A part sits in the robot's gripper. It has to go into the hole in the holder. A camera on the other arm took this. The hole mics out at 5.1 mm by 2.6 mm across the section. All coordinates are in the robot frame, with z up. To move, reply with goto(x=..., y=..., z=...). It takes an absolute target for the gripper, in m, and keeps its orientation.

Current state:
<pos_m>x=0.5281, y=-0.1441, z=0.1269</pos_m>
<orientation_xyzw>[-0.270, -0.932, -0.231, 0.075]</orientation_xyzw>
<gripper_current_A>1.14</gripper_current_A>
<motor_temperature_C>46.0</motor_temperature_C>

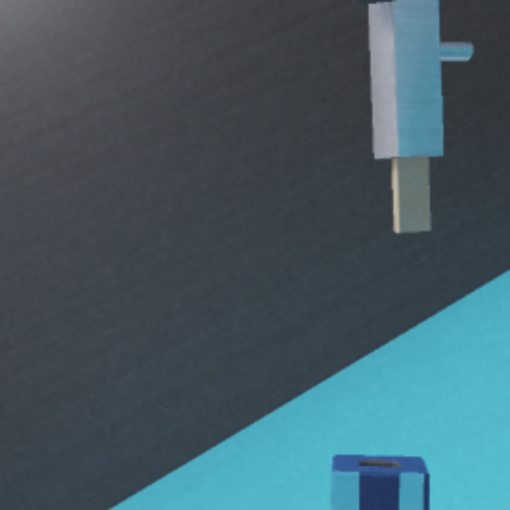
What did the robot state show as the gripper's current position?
x=0.5281, y=-0.1441, z=0.1269
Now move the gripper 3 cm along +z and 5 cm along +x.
goto(x=0.5781, y=-0.1441, z=0.1569)
